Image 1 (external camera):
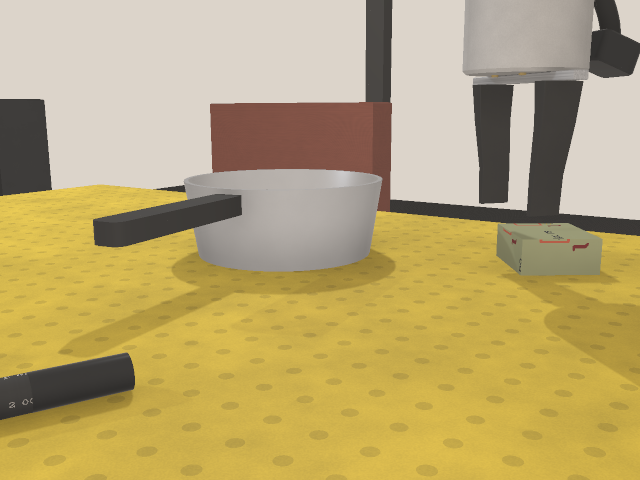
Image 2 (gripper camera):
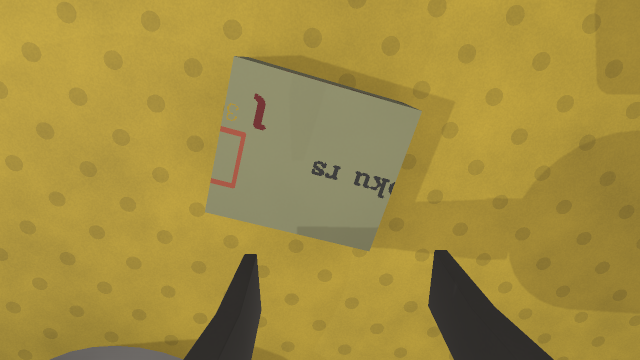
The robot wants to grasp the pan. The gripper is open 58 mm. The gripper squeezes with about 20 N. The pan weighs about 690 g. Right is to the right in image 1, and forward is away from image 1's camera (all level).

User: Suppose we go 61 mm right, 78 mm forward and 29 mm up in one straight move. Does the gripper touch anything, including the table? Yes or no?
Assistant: No
